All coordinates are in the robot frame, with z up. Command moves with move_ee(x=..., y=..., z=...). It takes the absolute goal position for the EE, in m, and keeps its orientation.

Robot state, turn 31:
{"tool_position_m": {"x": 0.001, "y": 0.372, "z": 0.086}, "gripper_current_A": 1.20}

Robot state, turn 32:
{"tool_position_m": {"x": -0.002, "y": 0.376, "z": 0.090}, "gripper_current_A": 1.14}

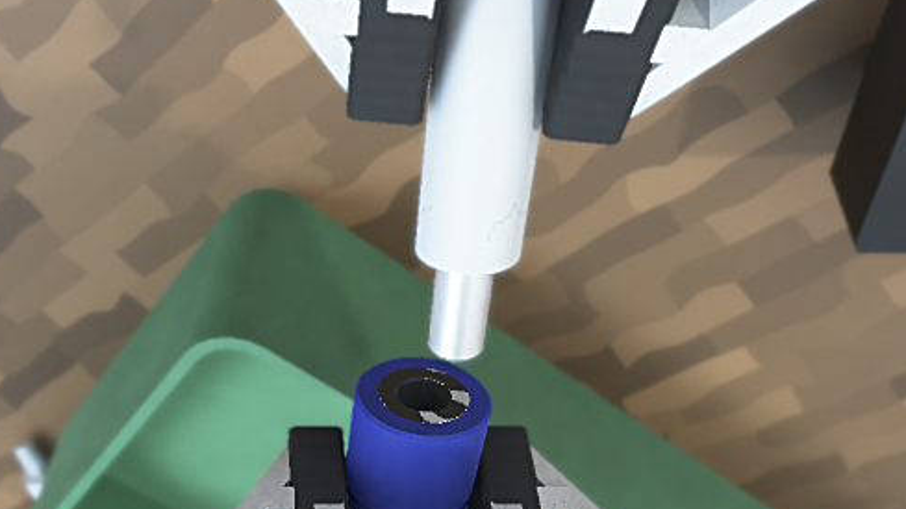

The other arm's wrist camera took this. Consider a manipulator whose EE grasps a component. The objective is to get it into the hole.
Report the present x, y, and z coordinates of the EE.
{"x": -0.002, "y": 0.376, "z": 0.090}

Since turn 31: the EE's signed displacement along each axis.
{"x": -0.003, "y": 0.004, "z": 0.004}

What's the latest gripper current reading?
1.14 A
